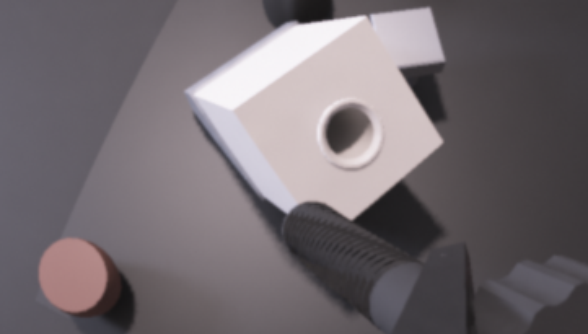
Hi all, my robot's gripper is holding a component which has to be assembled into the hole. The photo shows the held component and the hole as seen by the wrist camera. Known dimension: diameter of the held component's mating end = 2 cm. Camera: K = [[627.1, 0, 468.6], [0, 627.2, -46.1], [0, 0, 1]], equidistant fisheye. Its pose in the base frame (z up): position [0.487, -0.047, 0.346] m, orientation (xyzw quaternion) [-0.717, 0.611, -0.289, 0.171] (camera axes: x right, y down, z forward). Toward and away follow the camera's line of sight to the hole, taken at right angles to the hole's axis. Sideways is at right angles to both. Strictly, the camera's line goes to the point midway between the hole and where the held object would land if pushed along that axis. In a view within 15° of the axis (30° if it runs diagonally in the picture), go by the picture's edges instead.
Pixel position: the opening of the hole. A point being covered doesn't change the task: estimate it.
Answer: (352, 134)
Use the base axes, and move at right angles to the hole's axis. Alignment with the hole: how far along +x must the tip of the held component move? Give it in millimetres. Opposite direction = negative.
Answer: +33.4
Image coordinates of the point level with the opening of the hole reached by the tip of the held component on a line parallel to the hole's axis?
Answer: (278, 205)
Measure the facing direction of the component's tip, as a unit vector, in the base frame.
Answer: [0.38, 0.45, -0.81]
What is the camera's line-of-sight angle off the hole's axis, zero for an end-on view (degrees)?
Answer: 24°
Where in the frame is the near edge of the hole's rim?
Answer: (330, 122)
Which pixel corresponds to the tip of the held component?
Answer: (309, 228)
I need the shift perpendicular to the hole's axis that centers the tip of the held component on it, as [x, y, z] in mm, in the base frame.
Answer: [33.4, -22.2, 2.5]
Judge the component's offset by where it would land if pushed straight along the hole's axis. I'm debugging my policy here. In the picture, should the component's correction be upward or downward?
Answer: Upward
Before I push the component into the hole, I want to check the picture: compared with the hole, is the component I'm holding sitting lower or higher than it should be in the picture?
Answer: lower
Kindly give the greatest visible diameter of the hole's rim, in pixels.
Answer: 52 px
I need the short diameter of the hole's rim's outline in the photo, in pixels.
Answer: 48 px
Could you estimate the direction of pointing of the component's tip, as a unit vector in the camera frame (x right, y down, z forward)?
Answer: [-0.57, 0.11, 0.81]
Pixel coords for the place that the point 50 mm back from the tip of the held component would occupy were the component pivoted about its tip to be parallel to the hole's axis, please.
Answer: (378, 275)
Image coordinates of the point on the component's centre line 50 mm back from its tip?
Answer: (381, 282)
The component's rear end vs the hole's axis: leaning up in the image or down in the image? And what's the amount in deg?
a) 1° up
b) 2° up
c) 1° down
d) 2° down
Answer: d
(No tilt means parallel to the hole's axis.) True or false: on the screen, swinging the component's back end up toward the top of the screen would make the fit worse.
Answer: False
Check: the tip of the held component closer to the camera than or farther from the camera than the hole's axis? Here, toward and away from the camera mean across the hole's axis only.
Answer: closer
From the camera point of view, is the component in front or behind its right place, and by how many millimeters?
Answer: In front, 15.3 mm
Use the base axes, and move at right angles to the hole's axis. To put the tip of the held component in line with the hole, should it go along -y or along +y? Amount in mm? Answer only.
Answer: -y, 22.2 mm
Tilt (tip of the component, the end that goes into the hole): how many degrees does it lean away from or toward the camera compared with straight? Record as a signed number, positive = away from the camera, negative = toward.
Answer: -2°
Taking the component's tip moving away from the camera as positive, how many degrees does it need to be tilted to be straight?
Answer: 2°
